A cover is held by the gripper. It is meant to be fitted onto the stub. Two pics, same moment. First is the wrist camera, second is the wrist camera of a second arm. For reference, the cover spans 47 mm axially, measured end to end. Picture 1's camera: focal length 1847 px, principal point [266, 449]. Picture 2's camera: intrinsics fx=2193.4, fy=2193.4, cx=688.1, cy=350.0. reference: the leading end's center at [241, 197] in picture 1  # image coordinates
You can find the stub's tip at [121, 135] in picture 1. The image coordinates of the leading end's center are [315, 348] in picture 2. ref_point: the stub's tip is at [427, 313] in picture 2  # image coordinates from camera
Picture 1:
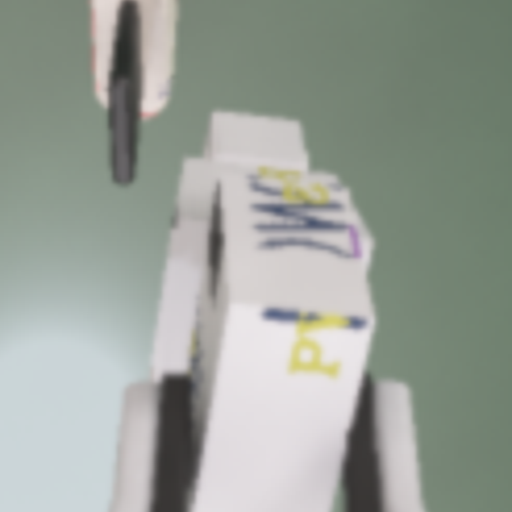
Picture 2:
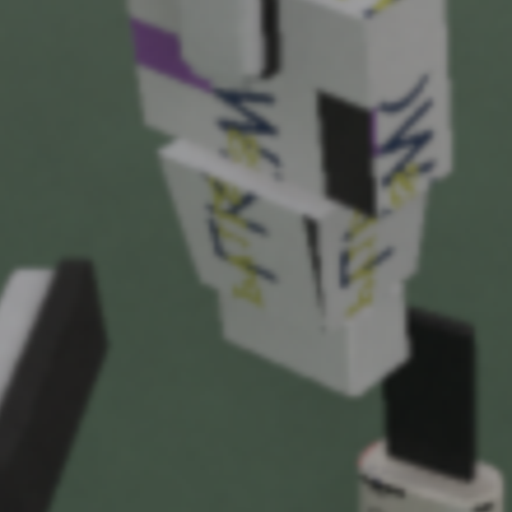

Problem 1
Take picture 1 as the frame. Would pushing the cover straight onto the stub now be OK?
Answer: Not yet. Tilt the cover's tail end 2.7° to the left, pivoting on its leading end. Turn it 9.3° anticlockwise, as seen from its tail end. Move the cover 12.5 mm to the left and 6.0 mm nearer to the camera. Then push it straight on.
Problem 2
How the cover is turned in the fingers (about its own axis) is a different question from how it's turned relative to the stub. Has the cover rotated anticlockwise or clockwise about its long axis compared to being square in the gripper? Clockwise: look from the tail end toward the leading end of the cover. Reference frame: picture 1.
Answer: Clockwise
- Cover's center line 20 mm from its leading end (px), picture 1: [252, 299]
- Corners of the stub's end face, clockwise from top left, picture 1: [112, 86], [124, 86], [129, 182], [117, 182]
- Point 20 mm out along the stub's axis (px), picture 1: [109, 232]
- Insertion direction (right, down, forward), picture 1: [-0.01, -0.59, 0.81]
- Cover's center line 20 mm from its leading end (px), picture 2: [300, 192]
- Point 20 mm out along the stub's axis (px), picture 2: [423, 156]
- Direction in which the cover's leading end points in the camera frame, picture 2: [-0.03, 0.80, 0.60]
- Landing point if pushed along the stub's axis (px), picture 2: [315, 351]
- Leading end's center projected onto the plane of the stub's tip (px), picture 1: [241, 195]
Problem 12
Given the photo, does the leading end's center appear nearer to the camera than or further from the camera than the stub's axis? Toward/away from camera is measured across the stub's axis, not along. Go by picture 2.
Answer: Nearer
